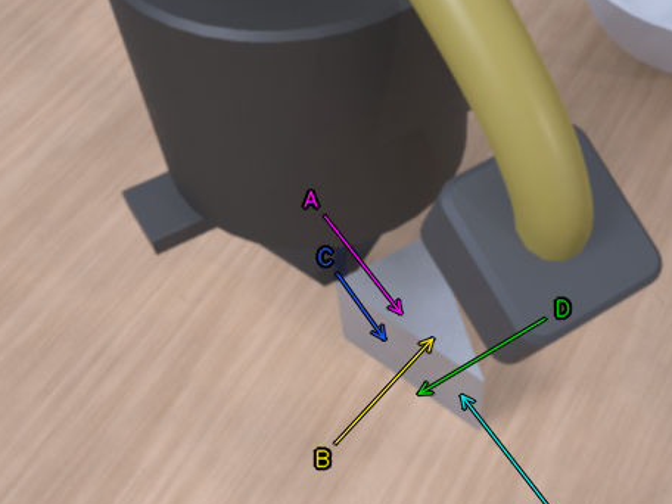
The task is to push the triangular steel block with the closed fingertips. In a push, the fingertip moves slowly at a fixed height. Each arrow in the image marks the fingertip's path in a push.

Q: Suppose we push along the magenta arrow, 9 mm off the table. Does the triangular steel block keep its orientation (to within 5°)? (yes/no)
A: yes

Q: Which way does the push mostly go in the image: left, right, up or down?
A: down
